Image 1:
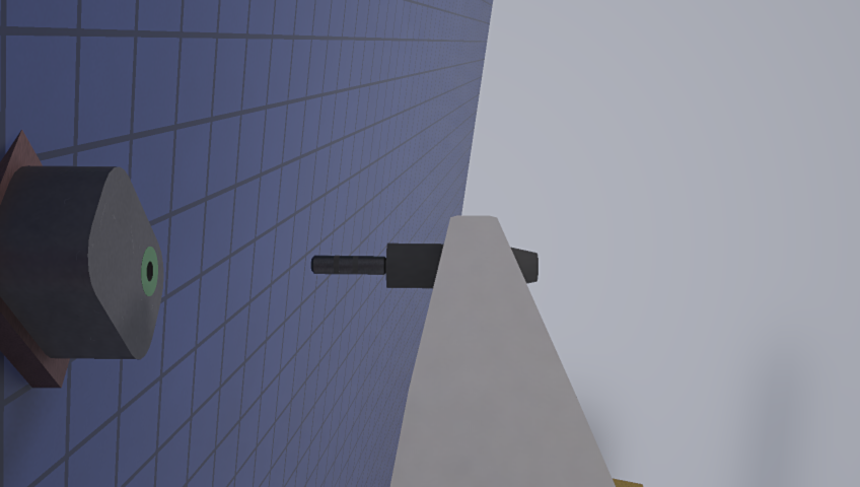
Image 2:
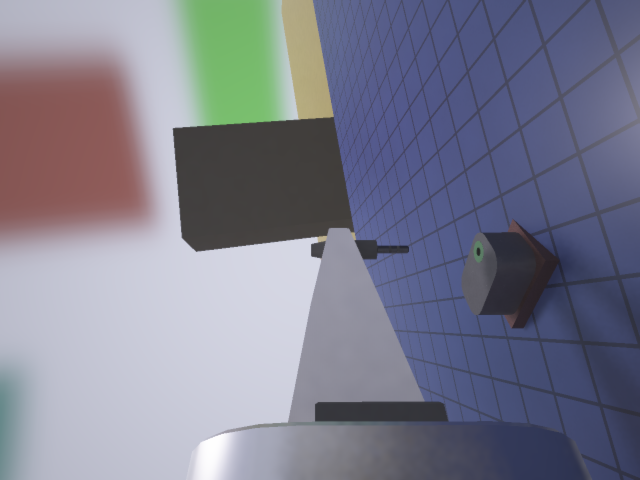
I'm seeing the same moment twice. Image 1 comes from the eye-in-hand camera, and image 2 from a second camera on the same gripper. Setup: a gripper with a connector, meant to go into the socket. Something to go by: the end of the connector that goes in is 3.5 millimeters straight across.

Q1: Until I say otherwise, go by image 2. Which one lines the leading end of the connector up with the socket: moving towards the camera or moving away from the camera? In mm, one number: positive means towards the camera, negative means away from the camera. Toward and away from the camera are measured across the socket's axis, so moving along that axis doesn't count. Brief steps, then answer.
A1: Image 2: tip at [408, 249], socket at [478, 251]
Image 1: tip at [311, 264], socket at [149, 271]
Let g be the gap along the axis, d the offset away from image 2's camera, and s the offset downward in image 2
s ≈ -1.3 mm
In image 2 it looks 27.6 mm out along the axis: 0.91 g + 0.42 d = 27.6
In image 1 it looks -1.6 mm across the axis (down is positive): -0.99 d + 0.1 s = -1.6
Solving: g = 29.6 mm, d = 1.5 mm
Answer: +1.5

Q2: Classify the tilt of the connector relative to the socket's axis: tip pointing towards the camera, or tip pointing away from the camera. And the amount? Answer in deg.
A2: 0°

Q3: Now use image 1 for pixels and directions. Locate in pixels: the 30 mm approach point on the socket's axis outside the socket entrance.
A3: [312, 273]

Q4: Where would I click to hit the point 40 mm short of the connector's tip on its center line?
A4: [527, 267]

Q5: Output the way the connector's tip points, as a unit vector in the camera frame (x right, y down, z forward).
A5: [-1.00, -0.01, 0.00]

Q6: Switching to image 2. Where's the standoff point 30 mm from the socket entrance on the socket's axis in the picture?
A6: [408, 252]

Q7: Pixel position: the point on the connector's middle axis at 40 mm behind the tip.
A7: [315, 250]

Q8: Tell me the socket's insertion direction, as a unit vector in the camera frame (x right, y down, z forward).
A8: [1.00, -0.01, 0.02]

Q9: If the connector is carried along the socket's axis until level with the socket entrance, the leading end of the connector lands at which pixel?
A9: [476, 248]

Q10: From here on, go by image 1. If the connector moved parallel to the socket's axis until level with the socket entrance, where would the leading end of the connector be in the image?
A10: [152, 262]
